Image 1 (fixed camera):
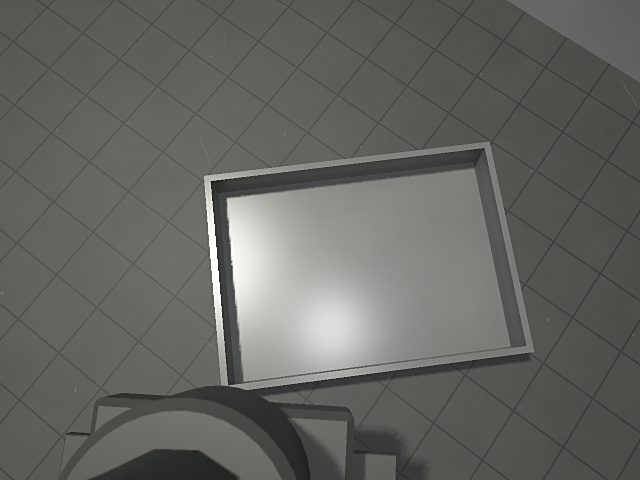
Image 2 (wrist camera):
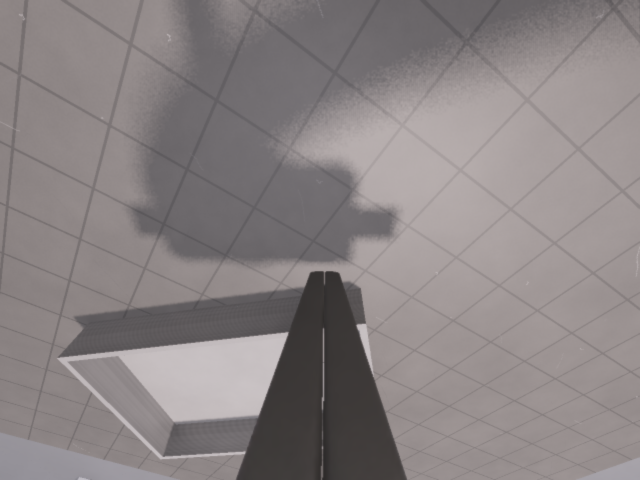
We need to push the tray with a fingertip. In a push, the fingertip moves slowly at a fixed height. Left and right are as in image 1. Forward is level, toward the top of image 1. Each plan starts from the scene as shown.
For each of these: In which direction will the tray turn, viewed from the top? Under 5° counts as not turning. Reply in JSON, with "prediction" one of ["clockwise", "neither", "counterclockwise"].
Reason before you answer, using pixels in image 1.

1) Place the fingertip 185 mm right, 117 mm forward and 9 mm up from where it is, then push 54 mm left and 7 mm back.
Center of mass: (360, 266)
Path: (549, 239) to (466, 249)
The line of the push goes through the center of mass.
That leaves almost no lever to turn it.
Answer: {"prediction": "neither"}

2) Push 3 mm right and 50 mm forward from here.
Center of mass: (360, 266)
Path: (260, 427) to (266, 344)
Looking along the push, its line passes 58 mm left of the center of mass.
Pushing on the left turns it clockwise.
Answer: {"prediction": "clockwise"}

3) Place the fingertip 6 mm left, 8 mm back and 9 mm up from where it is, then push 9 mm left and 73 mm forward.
Center of mass: (360, 266)
Path: (248, 442) to (236, 319)
Looking along the push, its line passes 83 mm left of the center of mass.
Pushing on the left turns it clockwise.
Answer: {"prediction": "clockwise"}

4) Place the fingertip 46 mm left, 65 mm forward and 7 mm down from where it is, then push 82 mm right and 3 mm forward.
Center of mass: (360, 266)
Path: (193, 321) to (318, 316)
Looking along the push, its line passes 32 mm right of the center of mass.
Pushing on the right turns it counterclockwise.
Answer: {"prediction": "counterclockwise"}

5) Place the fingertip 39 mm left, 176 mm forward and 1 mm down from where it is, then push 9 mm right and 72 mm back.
Center of mass: (360, 266)
Path: (209, 158) to (218, 260)
Looking along the push, its line passes 93 mm right of the center of mass.
Pushing on the right turns it counterclockwise.
Answer: {"prediction": "counterclockwise"}
